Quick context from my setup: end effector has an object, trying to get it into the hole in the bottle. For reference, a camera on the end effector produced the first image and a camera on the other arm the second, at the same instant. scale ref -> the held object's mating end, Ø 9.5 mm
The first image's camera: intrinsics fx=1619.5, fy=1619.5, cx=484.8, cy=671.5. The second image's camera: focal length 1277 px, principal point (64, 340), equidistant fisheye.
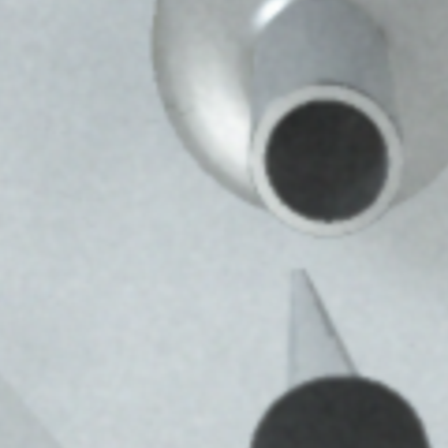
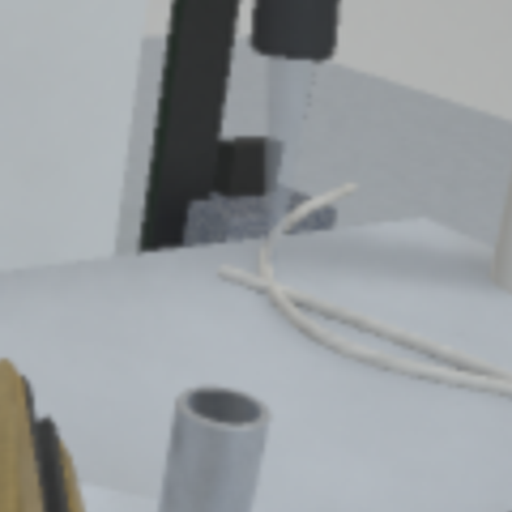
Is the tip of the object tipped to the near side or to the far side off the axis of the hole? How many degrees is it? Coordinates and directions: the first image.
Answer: 0 degrees
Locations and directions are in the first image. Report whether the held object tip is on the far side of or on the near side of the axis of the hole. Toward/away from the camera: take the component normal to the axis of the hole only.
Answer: far side
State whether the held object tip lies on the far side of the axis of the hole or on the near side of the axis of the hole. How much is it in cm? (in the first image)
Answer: far side, 0.2 cm
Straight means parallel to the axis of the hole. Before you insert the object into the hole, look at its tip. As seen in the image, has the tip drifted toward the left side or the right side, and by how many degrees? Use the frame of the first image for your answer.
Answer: The left side, 5 degrees
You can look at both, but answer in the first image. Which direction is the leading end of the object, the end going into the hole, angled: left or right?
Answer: left
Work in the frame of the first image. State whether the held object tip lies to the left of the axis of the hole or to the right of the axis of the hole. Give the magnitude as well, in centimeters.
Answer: left, 0.3 cm
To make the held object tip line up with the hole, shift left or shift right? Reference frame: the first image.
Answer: right
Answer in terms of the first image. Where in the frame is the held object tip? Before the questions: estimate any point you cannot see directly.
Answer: (299, 276)
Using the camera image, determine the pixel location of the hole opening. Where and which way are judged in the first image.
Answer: (326, 162)
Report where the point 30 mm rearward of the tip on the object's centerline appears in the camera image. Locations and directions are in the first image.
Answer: (327, 403)
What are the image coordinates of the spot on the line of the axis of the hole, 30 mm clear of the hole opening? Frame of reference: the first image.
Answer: (331, 255)
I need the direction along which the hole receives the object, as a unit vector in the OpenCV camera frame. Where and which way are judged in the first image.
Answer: [-0.10, -0.58, 0.81]
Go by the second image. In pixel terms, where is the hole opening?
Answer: (223, 406)
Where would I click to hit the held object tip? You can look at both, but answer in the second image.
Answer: (271, 265)
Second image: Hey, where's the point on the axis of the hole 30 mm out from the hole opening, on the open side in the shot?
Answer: (249, 261)
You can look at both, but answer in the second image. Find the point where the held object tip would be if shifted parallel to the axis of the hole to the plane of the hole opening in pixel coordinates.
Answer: (244, 410)
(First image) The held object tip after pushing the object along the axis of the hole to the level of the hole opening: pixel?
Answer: (298, 181)
